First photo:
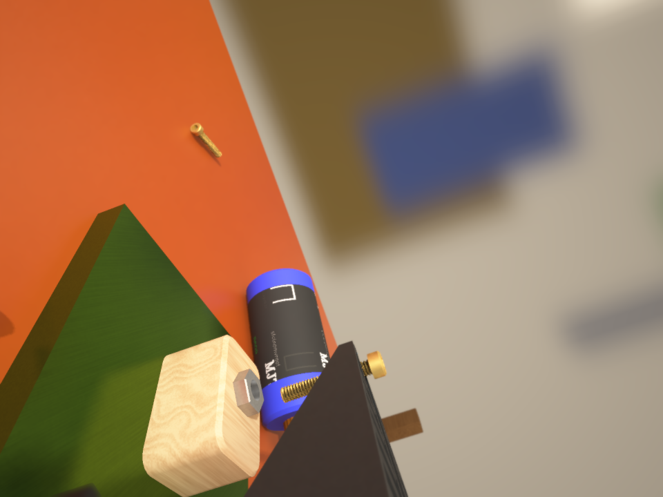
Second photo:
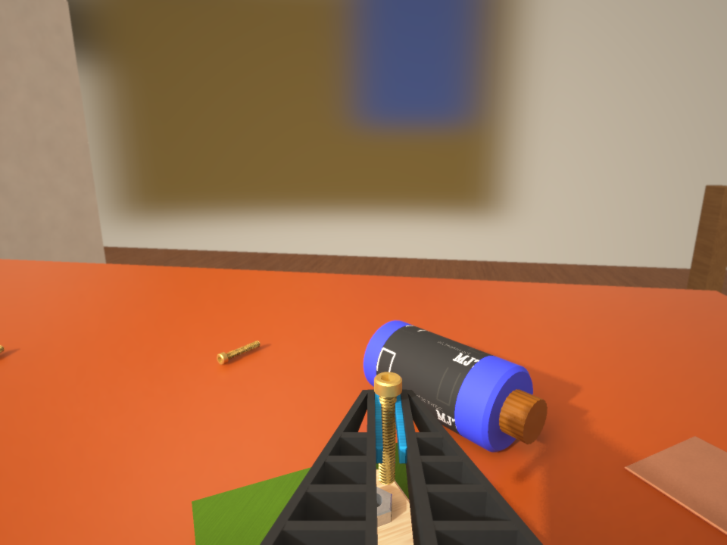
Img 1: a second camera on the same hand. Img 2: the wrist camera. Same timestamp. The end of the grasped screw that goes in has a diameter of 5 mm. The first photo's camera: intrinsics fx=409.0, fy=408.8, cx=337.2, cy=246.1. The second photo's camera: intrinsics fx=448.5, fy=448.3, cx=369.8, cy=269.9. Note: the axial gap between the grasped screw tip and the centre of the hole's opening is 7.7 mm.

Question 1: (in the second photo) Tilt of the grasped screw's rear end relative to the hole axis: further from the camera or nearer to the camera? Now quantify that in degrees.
0°

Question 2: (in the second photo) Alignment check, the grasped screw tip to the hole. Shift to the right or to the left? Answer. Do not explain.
left

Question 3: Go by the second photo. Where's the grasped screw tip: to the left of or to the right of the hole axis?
right

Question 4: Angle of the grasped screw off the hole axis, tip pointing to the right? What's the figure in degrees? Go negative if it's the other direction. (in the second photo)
0
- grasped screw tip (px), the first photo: [283, 395]
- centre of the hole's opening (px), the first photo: [255, 390]
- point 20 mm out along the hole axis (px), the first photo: [315, 370]
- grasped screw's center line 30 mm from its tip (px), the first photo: [374, 365]
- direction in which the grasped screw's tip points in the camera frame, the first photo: [-0.94, 0.33, 0.08]
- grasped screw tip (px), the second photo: [386, 479]
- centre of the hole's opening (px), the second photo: [371, 500]
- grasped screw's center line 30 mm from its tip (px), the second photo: [388, 387]
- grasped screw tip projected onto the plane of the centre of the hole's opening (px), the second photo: [386, 501]
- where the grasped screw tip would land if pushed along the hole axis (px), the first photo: [260, 402]

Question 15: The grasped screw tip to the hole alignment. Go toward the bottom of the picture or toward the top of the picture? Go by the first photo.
up

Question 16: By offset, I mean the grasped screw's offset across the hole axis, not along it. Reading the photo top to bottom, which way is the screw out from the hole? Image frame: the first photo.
Toward the bottom
